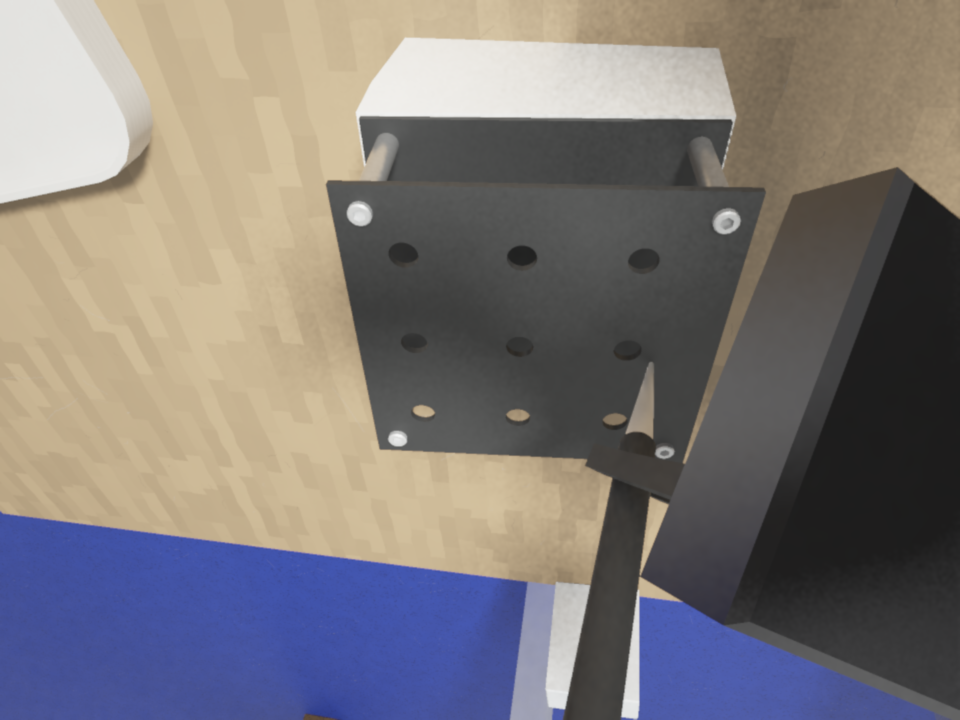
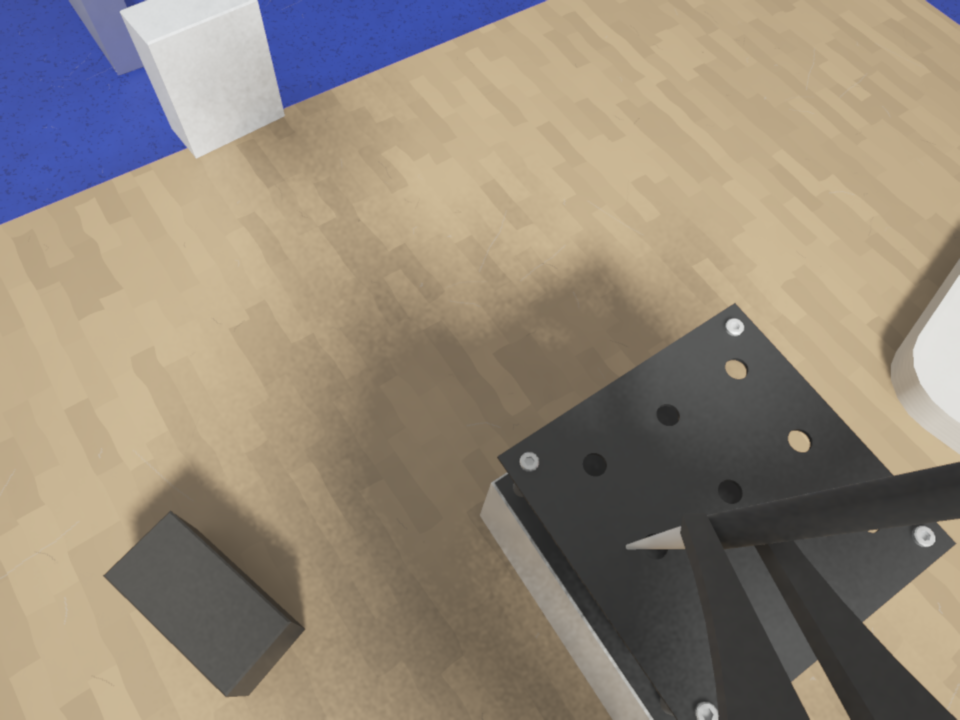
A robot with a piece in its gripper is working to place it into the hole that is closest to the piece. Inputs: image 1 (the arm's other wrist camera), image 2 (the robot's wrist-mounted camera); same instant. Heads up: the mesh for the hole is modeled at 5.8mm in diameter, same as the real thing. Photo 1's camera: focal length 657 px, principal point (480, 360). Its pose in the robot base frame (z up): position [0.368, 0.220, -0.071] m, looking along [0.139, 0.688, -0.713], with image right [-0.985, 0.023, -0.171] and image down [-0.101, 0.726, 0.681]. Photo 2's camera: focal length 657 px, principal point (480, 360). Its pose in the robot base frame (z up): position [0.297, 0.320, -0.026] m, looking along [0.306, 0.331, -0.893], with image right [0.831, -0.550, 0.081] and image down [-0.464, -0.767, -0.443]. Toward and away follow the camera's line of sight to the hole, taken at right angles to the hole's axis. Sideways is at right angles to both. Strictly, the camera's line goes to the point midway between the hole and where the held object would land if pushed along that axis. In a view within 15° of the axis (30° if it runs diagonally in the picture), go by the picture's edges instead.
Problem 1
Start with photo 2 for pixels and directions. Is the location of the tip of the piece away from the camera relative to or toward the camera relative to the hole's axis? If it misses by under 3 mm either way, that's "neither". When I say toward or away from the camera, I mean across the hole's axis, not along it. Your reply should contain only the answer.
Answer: Toward
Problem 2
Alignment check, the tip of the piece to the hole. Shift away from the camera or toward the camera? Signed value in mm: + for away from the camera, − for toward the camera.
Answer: 6
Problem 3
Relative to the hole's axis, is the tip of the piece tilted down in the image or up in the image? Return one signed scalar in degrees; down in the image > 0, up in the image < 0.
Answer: -10
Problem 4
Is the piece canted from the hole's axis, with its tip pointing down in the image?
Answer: No
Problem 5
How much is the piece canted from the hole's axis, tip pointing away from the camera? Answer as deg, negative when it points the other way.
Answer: -14
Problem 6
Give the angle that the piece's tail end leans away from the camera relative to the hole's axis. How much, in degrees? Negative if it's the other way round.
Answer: 14
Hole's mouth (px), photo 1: (627, 350)
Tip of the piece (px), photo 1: (651, 364)
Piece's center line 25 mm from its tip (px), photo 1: (639, 433)
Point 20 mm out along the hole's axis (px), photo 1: (636, 422)
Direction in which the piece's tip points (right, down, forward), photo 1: [0.30, -0.51, 0.81]
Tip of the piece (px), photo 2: (627, 546)
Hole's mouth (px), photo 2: (655, 546)
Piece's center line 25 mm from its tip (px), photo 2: (691, 536)
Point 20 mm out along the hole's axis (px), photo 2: (680, 532)
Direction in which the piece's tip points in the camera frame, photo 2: [-0.29, 0.34, 0.89]
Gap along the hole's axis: 0 mm
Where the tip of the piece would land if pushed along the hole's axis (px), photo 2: (627, 547)
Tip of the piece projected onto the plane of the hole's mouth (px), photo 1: (651, 363)
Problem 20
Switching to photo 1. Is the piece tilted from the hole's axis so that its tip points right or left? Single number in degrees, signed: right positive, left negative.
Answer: 10
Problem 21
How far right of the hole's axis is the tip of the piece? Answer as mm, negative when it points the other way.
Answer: 4
